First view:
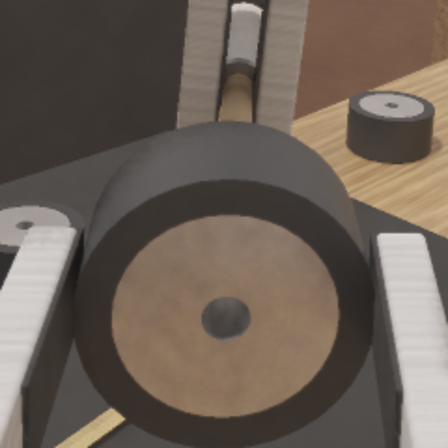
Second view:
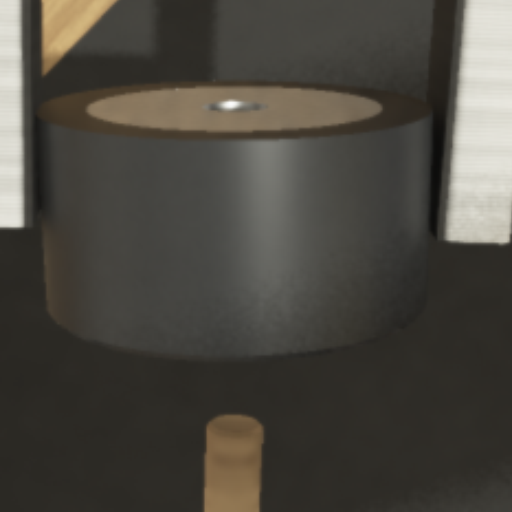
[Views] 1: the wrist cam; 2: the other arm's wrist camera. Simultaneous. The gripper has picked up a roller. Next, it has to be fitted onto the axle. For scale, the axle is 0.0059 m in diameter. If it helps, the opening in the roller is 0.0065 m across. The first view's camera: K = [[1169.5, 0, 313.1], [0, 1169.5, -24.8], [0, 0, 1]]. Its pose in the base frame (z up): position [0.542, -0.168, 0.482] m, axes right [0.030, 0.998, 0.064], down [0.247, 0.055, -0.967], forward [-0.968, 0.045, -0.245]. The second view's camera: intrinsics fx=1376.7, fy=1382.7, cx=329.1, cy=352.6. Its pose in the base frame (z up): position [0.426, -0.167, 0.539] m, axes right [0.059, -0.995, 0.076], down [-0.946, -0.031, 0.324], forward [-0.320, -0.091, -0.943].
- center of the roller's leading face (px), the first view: (224, 243)
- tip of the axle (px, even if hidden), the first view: (229, 181)
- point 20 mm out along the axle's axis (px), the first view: (223, 242)
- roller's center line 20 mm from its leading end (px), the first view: (226, 316)
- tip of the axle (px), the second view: (235, 423)
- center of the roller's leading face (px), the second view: (238, 303)
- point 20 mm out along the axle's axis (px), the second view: (242, 236)
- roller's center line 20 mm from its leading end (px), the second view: (235, 111)
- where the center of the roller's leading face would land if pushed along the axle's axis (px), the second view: (234, 408)
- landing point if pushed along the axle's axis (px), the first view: (228, 208)
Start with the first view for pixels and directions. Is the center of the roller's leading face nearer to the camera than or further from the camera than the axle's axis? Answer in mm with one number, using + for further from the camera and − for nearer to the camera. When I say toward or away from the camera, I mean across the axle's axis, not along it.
4
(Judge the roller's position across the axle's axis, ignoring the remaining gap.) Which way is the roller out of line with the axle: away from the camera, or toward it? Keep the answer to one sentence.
It is out of line away from the camera.
